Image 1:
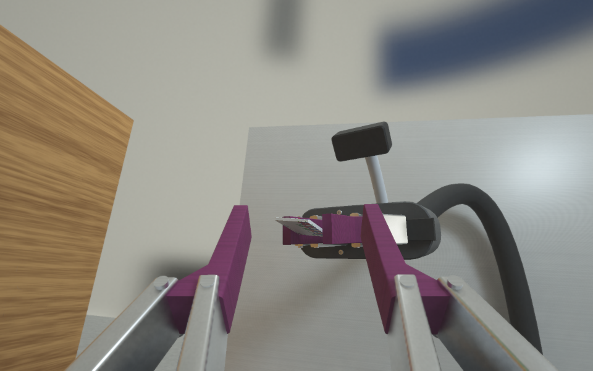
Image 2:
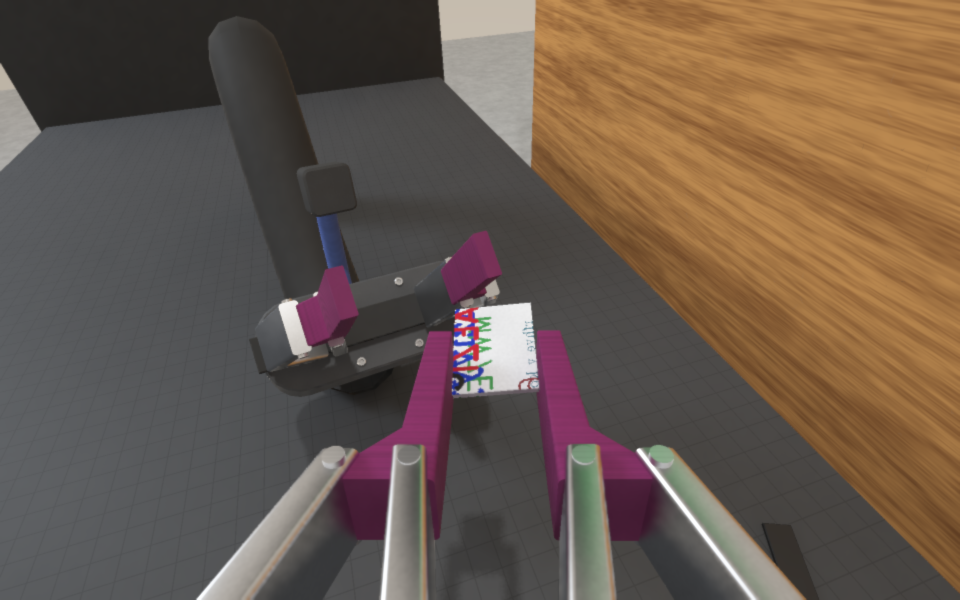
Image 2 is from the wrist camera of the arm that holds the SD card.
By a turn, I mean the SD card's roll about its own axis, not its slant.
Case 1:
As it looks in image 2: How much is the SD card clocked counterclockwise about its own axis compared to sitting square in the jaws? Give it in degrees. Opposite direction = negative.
6

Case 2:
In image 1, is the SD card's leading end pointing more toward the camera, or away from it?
Toward
